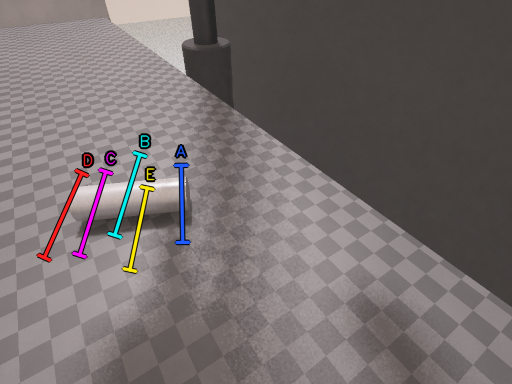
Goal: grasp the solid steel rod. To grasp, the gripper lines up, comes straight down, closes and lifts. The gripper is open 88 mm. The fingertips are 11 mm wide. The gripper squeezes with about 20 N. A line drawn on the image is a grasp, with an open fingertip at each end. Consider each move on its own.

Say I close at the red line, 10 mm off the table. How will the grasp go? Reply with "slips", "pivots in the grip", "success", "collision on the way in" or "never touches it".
never touches it

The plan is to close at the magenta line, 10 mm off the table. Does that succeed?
Yes

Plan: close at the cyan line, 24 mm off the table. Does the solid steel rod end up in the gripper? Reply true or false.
false
